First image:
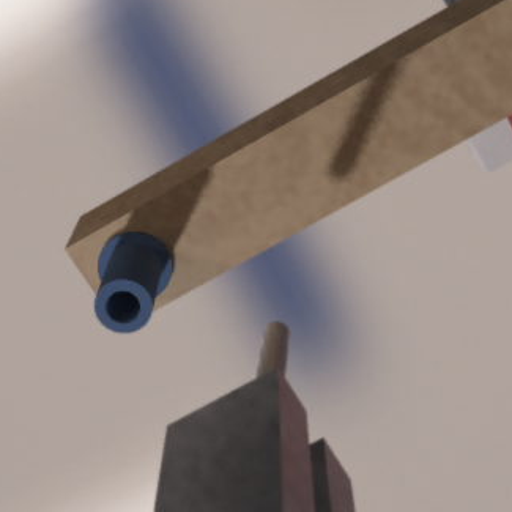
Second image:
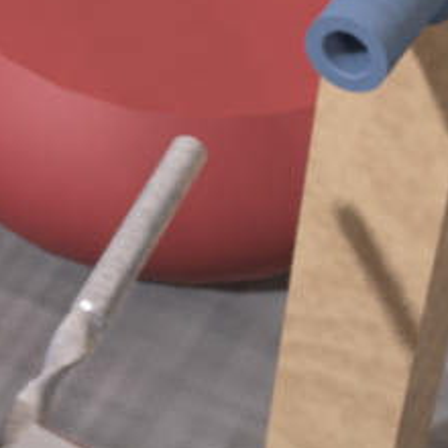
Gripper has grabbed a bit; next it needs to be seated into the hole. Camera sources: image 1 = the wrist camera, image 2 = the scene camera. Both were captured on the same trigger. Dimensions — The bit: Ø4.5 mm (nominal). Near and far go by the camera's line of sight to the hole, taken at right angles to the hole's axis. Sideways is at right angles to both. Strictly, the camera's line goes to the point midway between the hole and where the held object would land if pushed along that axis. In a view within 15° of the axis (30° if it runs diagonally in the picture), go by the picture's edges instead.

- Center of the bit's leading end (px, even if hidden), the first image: (276, 333)
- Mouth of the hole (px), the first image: (123, 306)
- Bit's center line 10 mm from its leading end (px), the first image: (274, 353)
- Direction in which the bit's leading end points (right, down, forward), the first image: [0.06, -0.16, 0.99]
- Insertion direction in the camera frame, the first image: [0.00, -0.27, 0.96]
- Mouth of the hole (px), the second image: (346, 54)
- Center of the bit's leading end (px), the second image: (191, 148)
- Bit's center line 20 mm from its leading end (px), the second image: (123, 259)
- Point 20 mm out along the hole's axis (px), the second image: (262, 158)
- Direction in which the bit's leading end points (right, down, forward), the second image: [0.37, -0.53, 0.77]
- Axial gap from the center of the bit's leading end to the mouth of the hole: 2.8 mm
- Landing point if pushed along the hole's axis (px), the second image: (202, 135)
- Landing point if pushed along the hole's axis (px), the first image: (276, 326)
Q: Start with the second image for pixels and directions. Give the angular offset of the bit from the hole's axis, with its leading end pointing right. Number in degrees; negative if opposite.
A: -7
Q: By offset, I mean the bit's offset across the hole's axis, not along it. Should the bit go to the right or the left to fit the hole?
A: It should go to the right.
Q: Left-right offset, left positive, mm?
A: 6.9 mm
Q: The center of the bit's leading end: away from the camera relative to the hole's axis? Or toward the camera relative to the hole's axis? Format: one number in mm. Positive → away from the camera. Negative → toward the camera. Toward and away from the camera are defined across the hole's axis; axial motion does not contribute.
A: 26.2
